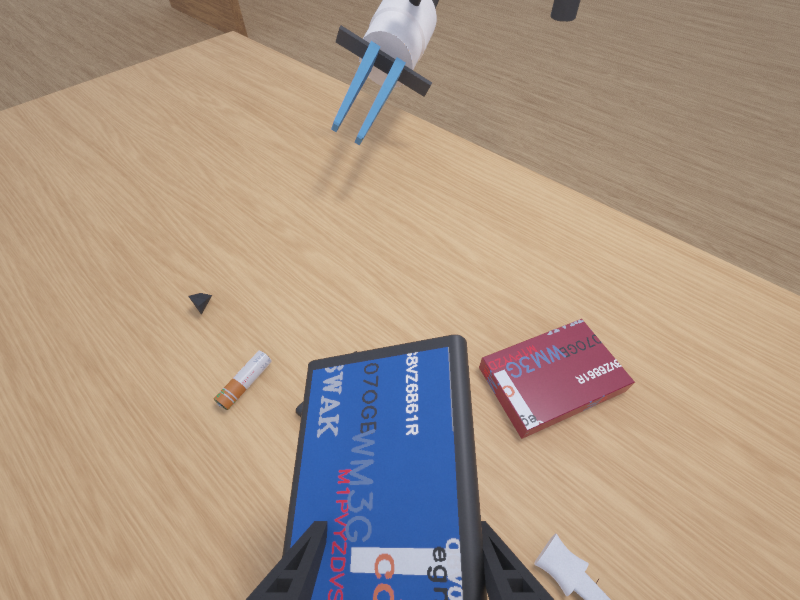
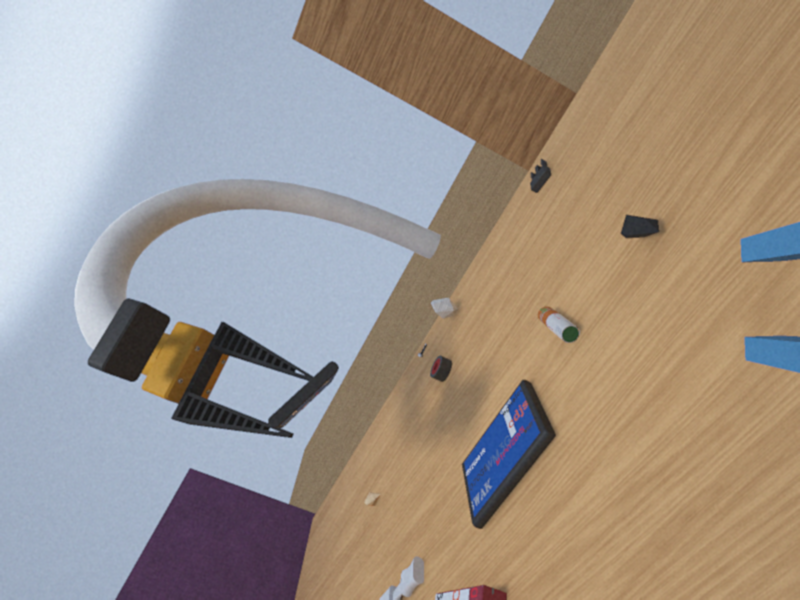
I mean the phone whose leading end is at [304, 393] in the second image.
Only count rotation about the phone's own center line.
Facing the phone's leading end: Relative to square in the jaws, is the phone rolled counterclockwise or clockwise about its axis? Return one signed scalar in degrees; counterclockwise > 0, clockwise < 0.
-25

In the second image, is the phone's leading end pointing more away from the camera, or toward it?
toward
